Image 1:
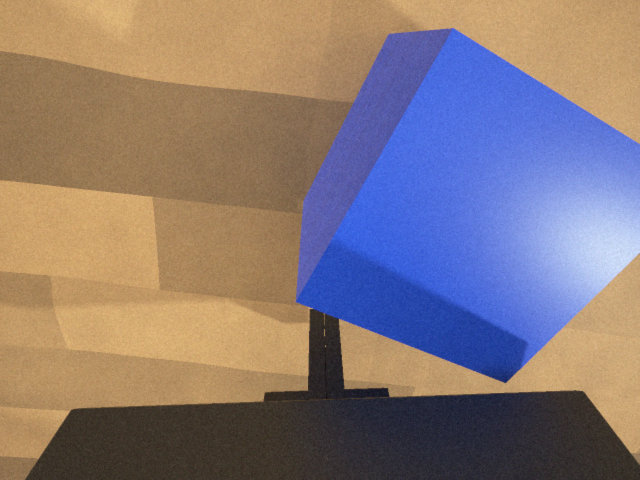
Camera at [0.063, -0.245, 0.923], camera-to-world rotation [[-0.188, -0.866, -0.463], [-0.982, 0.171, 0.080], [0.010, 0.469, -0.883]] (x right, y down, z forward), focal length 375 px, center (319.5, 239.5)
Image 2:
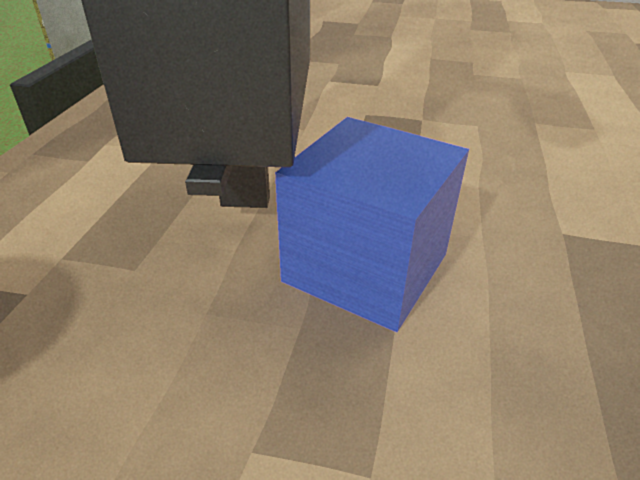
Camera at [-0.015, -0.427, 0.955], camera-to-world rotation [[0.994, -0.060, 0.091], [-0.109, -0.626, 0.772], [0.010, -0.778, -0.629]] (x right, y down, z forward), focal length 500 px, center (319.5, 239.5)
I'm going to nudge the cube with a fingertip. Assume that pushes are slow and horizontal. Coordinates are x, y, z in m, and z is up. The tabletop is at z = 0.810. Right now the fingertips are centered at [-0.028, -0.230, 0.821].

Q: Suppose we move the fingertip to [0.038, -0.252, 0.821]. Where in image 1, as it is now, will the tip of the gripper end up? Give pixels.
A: [359, 137]

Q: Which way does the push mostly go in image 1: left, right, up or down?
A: up

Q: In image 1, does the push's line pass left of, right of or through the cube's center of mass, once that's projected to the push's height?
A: Left of it

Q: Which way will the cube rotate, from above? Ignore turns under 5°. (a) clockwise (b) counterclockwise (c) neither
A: a

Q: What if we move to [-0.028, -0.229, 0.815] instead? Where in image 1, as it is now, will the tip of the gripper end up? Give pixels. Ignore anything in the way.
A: [319, 321]
